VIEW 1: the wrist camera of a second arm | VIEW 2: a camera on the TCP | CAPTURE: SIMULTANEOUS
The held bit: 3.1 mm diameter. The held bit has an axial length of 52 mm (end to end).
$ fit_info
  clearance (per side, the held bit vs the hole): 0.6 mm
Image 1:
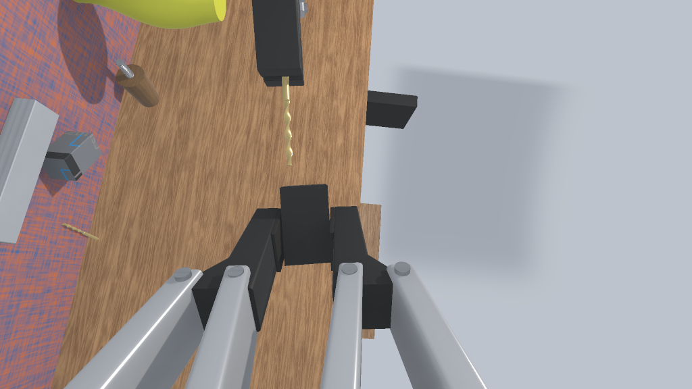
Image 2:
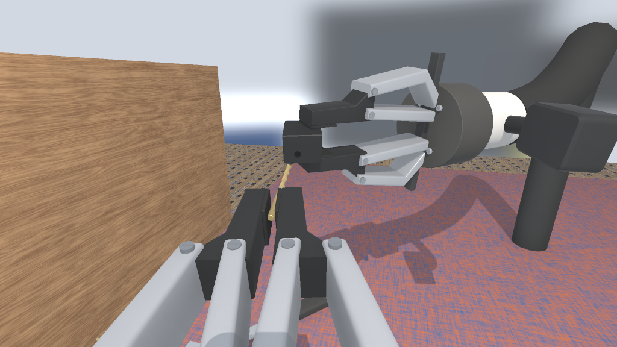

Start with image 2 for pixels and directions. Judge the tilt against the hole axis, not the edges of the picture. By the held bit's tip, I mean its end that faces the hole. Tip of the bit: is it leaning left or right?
Right.
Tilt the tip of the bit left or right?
Left
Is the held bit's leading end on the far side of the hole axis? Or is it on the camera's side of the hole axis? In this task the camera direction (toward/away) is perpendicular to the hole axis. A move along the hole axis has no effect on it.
far side
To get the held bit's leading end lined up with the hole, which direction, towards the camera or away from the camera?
towards
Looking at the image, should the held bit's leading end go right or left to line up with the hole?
right
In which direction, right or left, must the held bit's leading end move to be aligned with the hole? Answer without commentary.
right
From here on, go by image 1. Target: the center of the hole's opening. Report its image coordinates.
[298, 185]
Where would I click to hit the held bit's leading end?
[289, 165]
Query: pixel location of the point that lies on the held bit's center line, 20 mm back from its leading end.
[287, 120]
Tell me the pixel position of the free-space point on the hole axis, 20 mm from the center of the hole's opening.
[295, 137]
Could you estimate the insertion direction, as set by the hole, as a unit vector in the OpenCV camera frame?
[0.06, 1.00, 0.05]
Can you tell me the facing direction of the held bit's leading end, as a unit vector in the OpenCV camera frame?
[0.06, 1.00, -0.06]
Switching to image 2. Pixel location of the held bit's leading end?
[289, 166]
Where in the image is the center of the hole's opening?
[297, 154]
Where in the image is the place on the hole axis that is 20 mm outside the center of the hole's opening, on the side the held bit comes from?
[296, 169]
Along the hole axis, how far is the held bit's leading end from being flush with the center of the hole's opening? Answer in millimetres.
8.8 mm
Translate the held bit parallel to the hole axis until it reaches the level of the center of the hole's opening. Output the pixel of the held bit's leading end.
[290, 160]
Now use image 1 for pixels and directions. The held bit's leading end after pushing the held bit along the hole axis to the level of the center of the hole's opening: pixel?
[290, 185]
